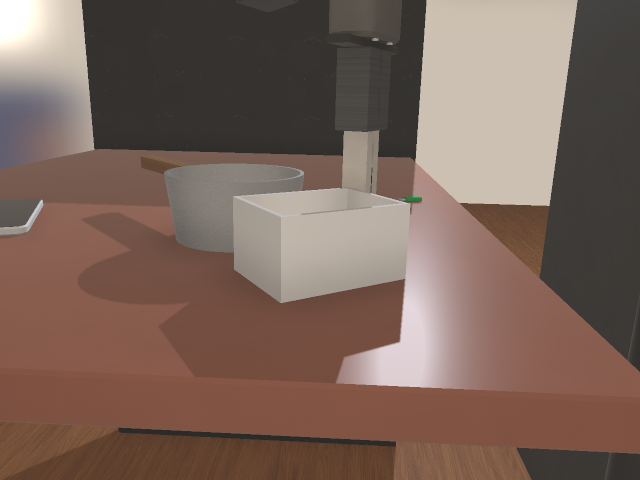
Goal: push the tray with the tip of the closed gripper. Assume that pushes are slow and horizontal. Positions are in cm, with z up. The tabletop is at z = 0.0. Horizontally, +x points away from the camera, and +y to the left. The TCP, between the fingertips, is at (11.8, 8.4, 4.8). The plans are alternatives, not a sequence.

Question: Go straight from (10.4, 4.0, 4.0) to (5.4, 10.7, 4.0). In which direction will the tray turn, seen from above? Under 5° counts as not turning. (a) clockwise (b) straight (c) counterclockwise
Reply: b

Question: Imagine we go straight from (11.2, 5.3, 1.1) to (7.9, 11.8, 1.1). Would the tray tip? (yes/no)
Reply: no

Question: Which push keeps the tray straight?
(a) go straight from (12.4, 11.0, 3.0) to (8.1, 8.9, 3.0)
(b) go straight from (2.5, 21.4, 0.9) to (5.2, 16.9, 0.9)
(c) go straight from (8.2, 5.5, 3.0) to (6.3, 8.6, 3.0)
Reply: (c)
